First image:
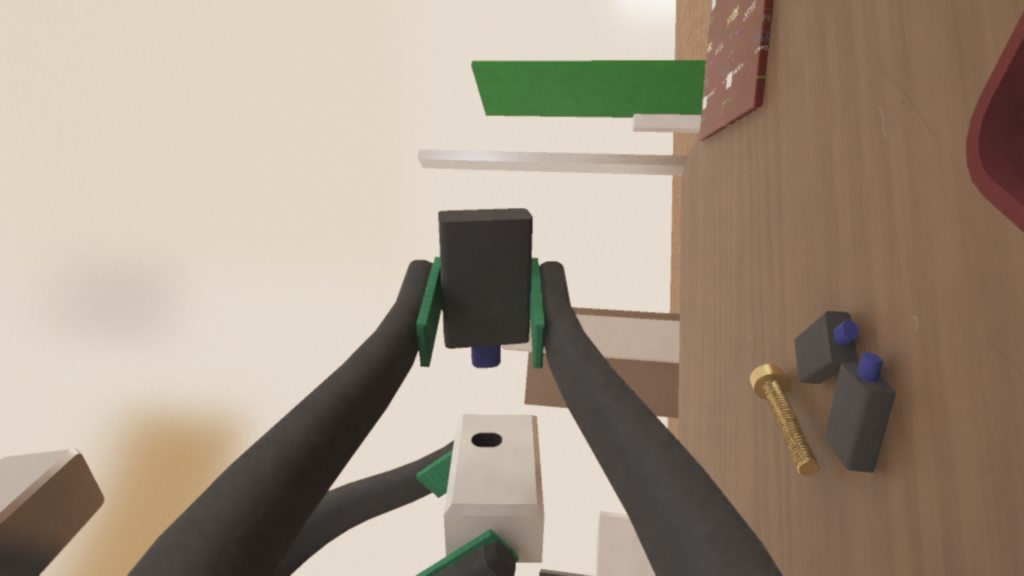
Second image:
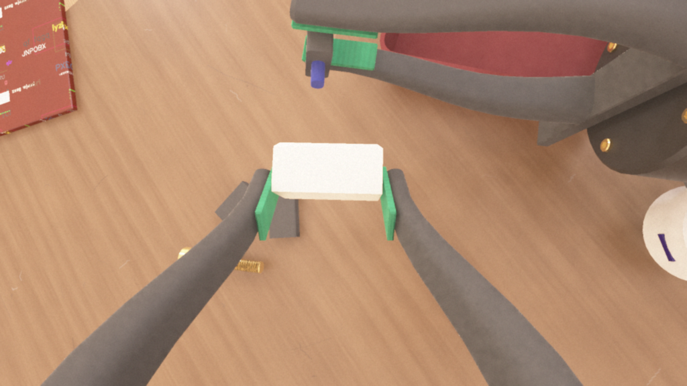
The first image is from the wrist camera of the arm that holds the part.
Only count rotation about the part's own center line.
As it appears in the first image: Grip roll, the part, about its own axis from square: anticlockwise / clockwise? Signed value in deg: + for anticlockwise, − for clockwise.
10
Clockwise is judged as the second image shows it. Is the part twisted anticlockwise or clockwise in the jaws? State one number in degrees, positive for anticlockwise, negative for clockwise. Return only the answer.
-10
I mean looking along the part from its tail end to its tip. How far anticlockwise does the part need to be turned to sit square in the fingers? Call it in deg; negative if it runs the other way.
-10
